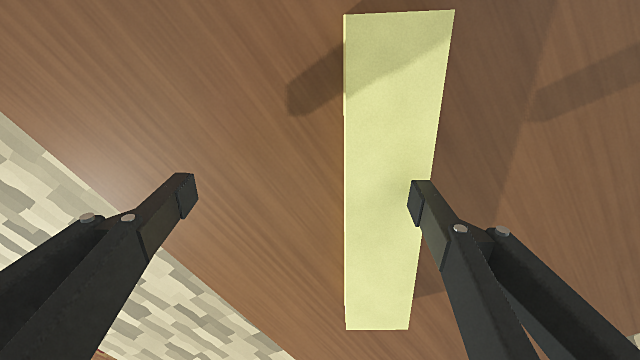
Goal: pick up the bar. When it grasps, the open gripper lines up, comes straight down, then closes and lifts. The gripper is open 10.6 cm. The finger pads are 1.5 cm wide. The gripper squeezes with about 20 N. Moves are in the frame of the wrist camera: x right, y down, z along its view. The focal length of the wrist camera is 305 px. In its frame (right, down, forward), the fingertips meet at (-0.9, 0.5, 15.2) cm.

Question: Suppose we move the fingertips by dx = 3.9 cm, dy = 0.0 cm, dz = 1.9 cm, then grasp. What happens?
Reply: It's held firmly, and lifts cleanly.
